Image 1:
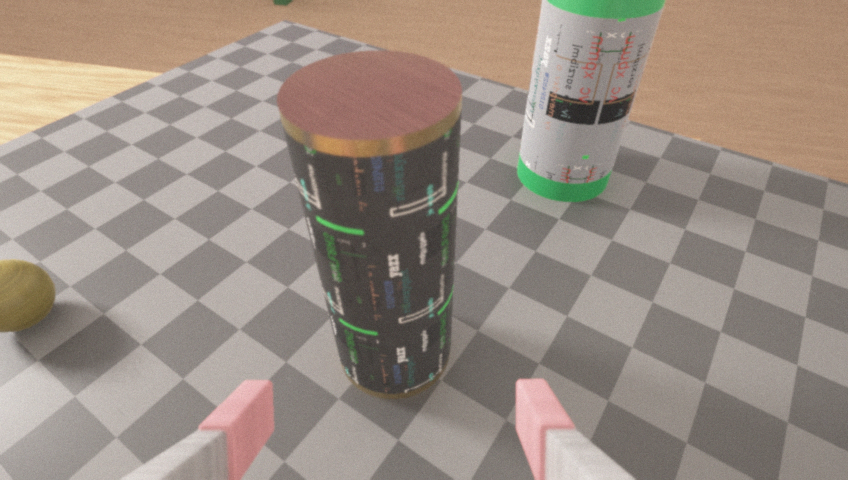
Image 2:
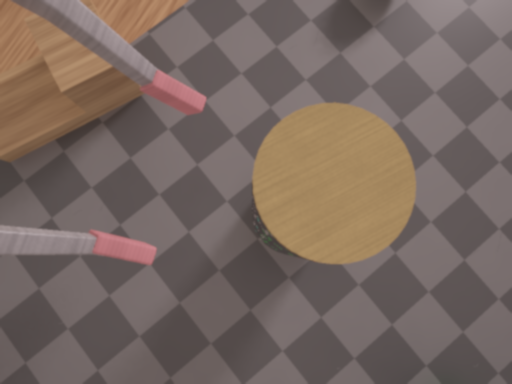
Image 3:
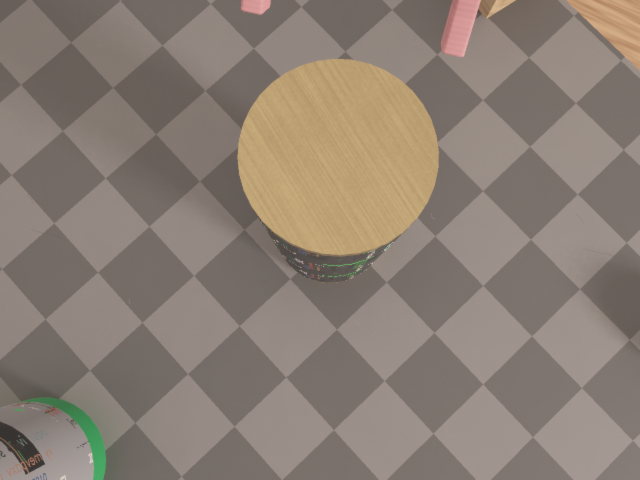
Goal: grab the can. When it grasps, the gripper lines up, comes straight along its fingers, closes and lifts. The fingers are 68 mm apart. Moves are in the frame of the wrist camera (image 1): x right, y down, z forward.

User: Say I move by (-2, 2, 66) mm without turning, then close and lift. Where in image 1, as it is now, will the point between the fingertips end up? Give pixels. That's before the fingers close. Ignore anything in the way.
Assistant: (399, 355)

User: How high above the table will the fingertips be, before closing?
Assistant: 25 mm

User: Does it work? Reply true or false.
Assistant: false

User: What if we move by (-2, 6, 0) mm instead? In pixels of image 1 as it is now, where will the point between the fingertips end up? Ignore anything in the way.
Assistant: (388, 425)

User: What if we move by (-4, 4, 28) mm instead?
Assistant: (387, 388)
